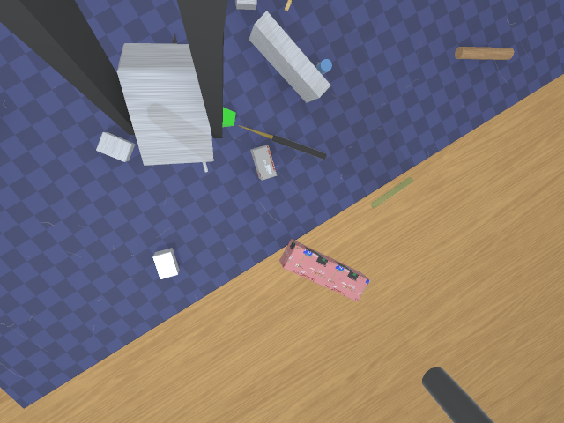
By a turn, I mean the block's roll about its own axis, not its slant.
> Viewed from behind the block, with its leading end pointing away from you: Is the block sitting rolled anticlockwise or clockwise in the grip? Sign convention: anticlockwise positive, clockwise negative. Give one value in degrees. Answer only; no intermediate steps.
8
